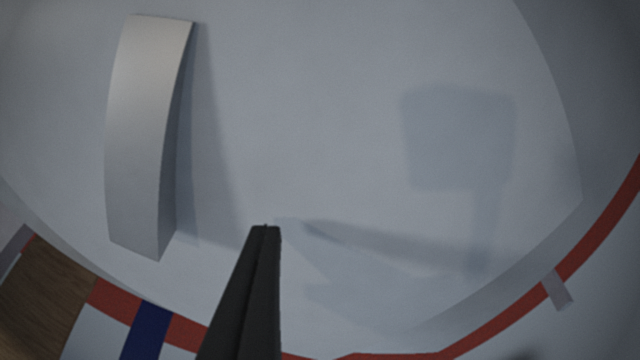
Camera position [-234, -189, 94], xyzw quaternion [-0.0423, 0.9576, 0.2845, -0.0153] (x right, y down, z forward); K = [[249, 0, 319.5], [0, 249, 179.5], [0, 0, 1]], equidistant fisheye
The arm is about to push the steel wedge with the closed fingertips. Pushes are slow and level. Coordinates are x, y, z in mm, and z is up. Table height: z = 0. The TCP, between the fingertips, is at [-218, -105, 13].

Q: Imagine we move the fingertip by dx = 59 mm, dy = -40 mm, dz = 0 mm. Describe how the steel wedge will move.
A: It slides, and turns counterclockwise by about 25° (seen from above).

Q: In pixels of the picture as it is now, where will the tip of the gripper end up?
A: [136, 147]

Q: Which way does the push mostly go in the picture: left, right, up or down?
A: left
